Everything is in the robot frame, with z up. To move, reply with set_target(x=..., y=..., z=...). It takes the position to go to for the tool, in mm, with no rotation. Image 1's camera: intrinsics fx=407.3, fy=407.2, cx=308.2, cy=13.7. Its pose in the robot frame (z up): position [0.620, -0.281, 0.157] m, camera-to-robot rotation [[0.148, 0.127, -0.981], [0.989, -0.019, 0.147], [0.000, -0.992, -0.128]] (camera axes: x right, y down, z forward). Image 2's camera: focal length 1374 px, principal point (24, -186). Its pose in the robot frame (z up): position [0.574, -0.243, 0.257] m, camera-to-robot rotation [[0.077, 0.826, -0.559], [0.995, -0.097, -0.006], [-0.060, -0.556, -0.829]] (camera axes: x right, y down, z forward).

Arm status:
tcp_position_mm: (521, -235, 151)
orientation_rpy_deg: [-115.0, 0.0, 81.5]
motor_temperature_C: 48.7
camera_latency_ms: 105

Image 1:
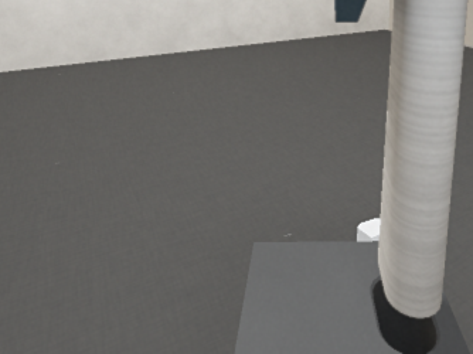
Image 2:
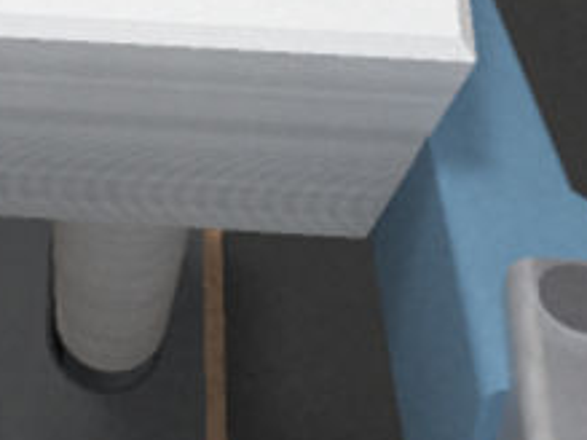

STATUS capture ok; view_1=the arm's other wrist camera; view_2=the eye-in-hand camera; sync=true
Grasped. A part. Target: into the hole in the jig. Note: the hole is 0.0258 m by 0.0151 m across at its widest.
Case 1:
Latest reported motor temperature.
48.7 C
